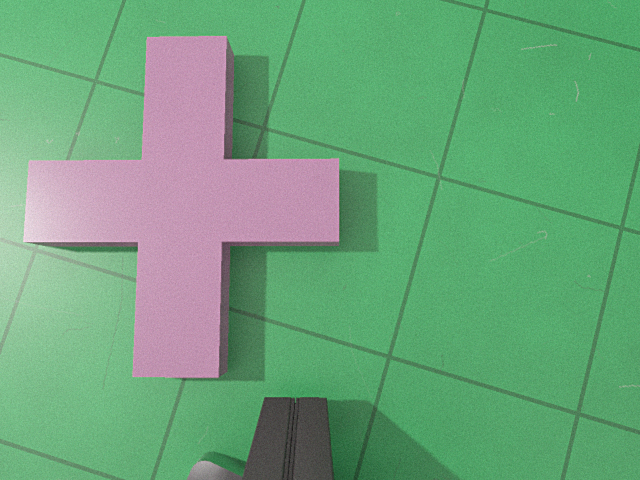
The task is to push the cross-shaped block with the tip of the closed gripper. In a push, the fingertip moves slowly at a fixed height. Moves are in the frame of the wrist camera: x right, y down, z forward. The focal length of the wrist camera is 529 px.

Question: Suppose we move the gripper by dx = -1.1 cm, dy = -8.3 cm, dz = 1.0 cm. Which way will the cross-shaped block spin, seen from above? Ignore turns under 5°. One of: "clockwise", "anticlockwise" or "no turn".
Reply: anticlockwise

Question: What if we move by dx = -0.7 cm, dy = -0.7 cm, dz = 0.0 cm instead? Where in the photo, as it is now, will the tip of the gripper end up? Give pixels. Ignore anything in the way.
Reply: [270, 396]

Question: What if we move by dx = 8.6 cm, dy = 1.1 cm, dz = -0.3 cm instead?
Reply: [635, 469]

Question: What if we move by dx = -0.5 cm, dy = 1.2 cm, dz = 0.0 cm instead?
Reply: [278, 467]
